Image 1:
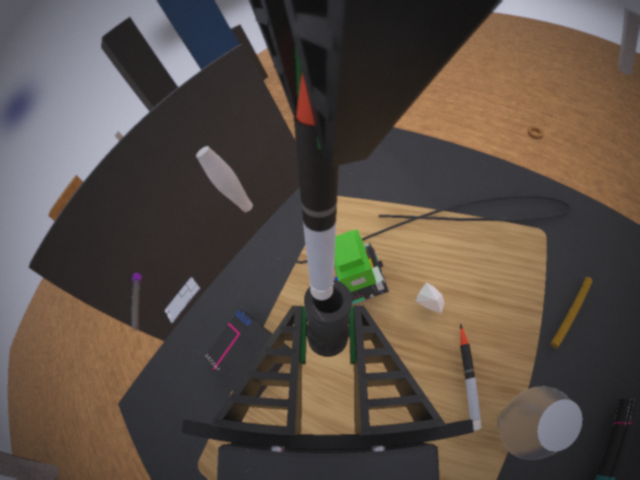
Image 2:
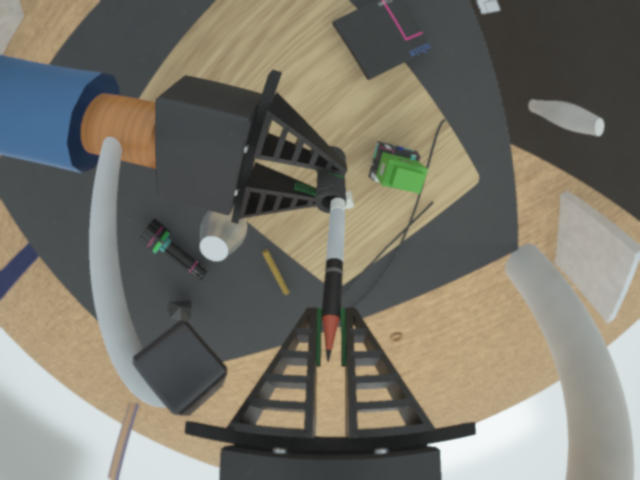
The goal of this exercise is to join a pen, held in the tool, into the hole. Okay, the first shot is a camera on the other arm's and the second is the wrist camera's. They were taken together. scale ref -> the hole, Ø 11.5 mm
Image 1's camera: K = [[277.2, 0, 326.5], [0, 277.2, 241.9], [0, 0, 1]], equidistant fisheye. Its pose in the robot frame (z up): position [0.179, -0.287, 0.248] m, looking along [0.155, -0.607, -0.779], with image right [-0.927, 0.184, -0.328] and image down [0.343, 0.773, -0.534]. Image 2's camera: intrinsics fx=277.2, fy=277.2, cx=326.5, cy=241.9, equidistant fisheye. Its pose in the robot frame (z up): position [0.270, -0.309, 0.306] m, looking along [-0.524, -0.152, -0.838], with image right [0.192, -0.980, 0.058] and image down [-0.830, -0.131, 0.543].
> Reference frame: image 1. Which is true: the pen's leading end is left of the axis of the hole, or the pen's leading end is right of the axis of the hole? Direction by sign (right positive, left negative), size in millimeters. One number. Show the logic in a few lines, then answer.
Leading end at [321, 290], hole at [328, 299]
Gap along the axis ≈ 0.4 mm
Pushed straight in, it lands at [321, 291]
Its miss has a component of 6.1 px left
Scale that way ≈ 2.55 px/mm
Offset = 6.1 / 2.55 = 2.4 mm
Answer: -2.4

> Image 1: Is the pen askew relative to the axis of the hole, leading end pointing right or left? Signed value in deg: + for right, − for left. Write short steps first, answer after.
Leading end at [321, 290]
50 mm back along its center line: [319, 204]
If it were straight, that would be at [318, 195]
The difference has a component of 0.4 px right
At about 4.04 px/mm, that's 0.4 / 4.04 = 0.1 mm
Its rear end leans asin(0.1 / 50) = 0° that way
Answer: 0

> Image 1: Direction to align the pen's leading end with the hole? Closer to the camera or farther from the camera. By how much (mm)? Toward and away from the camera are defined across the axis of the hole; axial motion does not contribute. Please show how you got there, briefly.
Image 1: leading end at [321, 290], hole at [328, 299]
Image 2: leading end at [338, 202], hole at [331, 202]
Let g be the gap along the axis, d the offset away from image 1's camera, and s the offset to the right in image 1
s ≈ -2.4 mm
In image 1 it looks 3.4 mm out along the axis: 0.44 g + 0.9 d + 0.02 s = 3.4
In image 2 it looks -0.4 mm out along the axis: 0.69 g + 0.27 d + 0.67 s = -0.4
Solving: g = 0.3 mm, d = 3.7 mm
Answer: closer, 3.7 mm

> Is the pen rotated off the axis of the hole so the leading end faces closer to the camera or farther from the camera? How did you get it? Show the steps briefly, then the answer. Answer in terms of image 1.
Leading end at [321, 290]
50 mm back along its center line: [319, 204]
If it were straight, that would be at [318, 195]
The difference has a component of 8.5 px closer to the camera
At about 2.75 px/mm, that's 8.5 / 2.75 = 3.1 mm
Its rear end leans asin(3.1 / 50) = 4° that way, so its leading end points farther from the camera
Answer: farther
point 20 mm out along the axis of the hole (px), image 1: [328, 272]
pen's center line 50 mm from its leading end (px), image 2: [333, 272]
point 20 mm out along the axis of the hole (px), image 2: [331, 227]
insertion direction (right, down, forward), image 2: [0.01, -0.79, 0.62]
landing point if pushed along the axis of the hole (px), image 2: [338, 201]

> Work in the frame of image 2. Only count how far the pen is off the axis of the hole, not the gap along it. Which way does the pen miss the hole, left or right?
right

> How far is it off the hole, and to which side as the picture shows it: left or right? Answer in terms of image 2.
4.3 mm to the right
